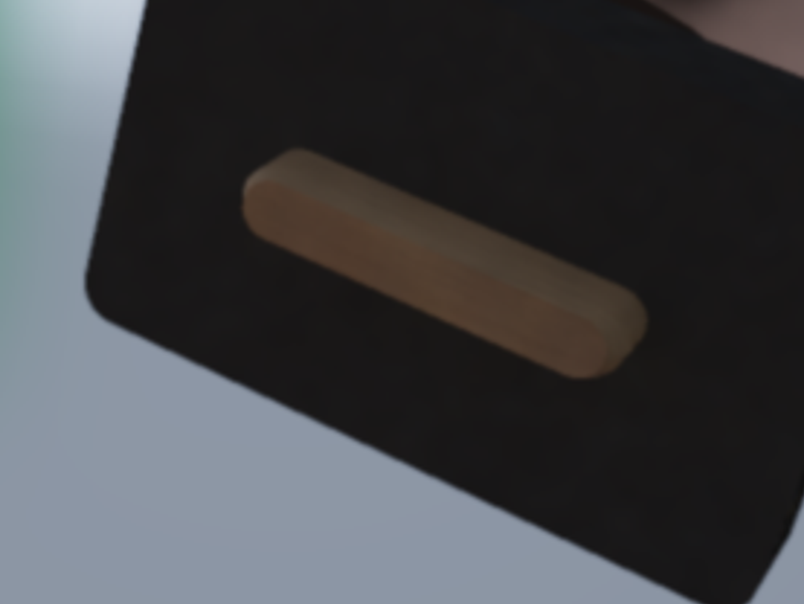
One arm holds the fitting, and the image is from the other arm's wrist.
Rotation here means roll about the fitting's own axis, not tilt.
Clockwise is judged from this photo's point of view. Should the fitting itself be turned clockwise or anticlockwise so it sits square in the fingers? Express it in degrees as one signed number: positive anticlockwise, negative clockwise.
+9
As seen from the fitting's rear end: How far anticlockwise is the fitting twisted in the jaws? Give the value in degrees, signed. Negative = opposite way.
+9
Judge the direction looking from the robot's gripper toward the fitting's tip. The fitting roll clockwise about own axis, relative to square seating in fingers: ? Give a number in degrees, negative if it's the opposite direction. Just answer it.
-9
